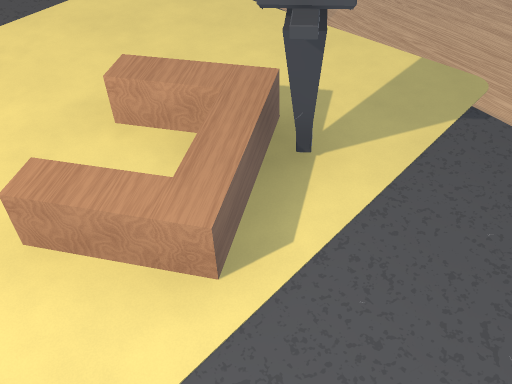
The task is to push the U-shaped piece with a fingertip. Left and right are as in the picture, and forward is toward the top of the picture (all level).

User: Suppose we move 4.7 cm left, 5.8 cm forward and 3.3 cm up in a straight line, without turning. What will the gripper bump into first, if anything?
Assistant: The U-shaped piece
